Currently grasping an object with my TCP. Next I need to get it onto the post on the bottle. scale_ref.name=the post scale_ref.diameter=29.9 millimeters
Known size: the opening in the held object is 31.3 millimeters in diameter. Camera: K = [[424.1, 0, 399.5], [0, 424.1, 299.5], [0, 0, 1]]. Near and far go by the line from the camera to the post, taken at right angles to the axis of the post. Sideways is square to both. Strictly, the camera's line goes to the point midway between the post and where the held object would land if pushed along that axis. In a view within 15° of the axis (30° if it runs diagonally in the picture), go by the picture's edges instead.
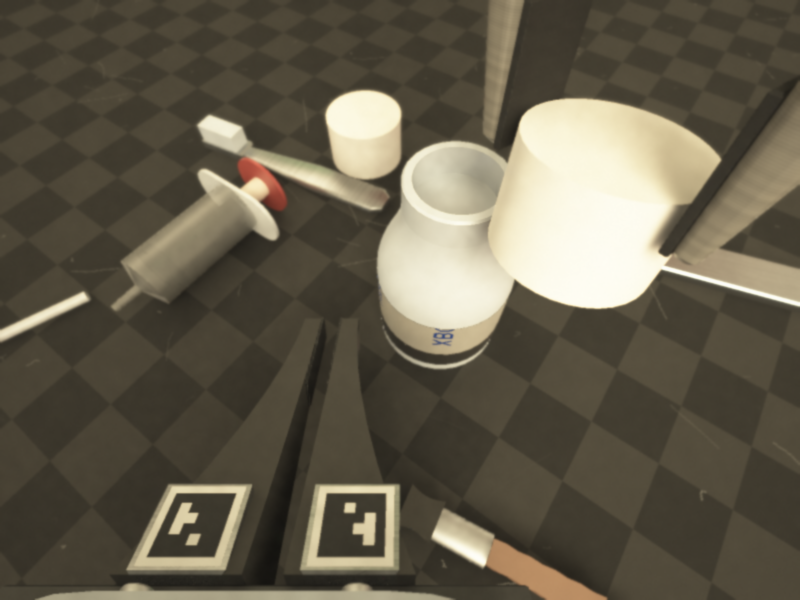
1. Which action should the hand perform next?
Swing the object's back end 12° closer to the camera, pivoting on its bottom. Move the object 29.1 mm left and 15.9 mm farther from the camera. Then slide it straight on.
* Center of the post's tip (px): (458, 179)
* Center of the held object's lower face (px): (567, 247)
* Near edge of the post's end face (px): (442, 218)
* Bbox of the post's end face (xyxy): [403, 141, 514, 221]
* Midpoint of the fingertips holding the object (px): (596, 181)
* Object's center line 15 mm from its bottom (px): (596, 189)
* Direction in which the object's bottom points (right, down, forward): [-0.08, 0.65, 0.75]
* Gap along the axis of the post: 4.0 mm
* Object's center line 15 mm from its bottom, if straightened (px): (593, 199)
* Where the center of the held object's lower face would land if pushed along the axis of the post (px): (561, 257)
